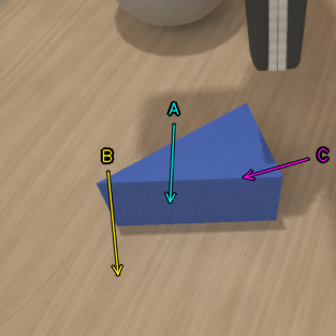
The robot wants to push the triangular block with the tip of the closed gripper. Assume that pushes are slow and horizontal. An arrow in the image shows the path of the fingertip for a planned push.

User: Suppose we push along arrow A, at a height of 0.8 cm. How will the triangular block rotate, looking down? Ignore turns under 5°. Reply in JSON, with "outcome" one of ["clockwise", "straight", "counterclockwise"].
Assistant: {"outcome": "counterclockwise"}
